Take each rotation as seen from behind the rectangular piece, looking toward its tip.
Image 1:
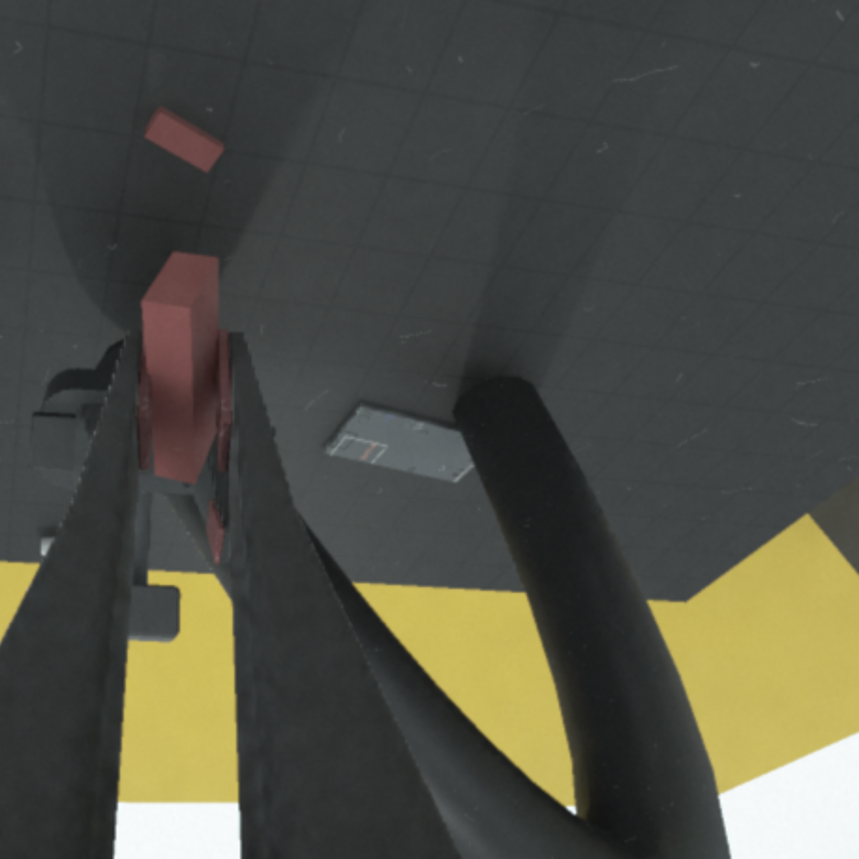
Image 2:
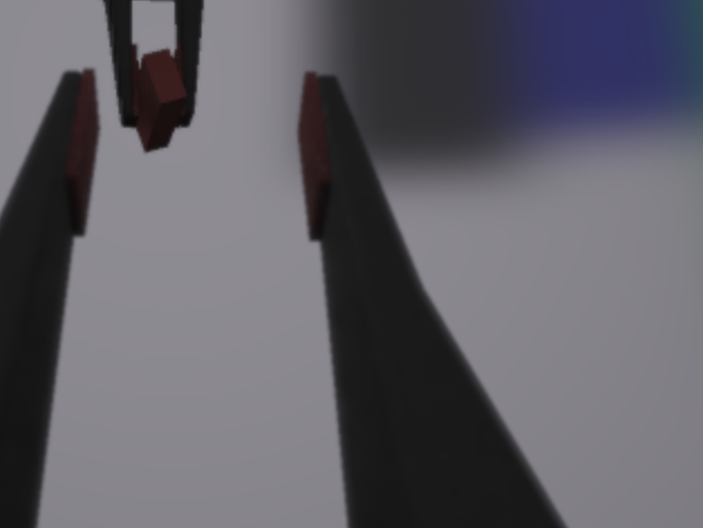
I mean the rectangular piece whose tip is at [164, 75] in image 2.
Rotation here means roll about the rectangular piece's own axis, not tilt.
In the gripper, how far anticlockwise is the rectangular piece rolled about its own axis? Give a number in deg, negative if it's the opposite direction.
-17
